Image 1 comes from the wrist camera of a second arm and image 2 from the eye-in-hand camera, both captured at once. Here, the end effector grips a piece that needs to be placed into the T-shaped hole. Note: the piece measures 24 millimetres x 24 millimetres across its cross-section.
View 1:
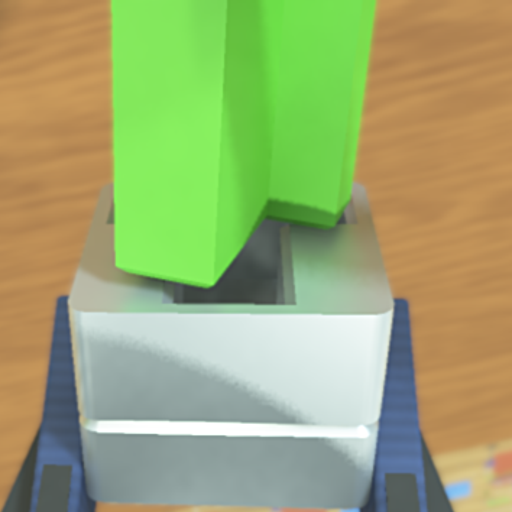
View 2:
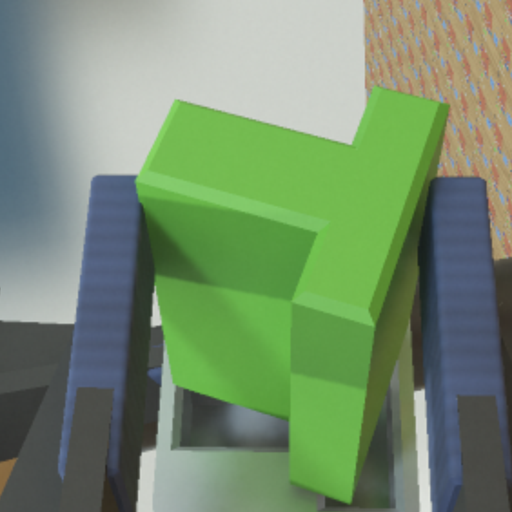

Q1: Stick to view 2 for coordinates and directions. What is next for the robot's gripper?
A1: Tilt the piece's back end 2° away from the viewer, pivoting on its tip. Turn it 18° anticlockwise, as seen from its back end. Shift the piece 2 mm toward the viewer. Then guide it straight in.
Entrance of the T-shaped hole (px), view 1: (230, 239)
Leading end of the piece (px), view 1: (207, 233)
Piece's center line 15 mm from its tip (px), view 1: (213, 86)
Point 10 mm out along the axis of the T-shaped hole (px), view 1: (231, 146)
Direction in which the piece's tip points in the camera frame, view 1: [0.00, 0.83, 0.56]
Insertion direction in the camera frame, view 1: [0.04, 0.82, 0.58]
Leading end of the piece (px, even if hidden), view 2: (282, 382)
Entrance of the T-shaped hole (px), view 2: (286, 403)
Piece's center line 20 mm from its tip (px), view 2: (282, 301)
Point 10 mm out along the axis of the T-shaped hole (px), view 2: (284, 364)
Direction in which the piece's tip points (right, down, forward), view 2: [0.06, 0.53, 0.85]
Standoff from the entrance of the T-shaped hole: 1 mm
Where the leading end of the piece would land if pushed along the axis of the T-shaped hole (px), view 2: (282, 385)
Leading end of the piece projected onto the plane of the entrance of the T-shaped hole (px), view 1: (207, 241)
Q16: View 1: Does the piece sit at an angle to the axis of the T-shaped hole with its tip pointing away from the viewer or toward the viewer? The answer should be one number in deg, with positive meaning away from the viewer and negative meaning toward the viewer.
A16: -1
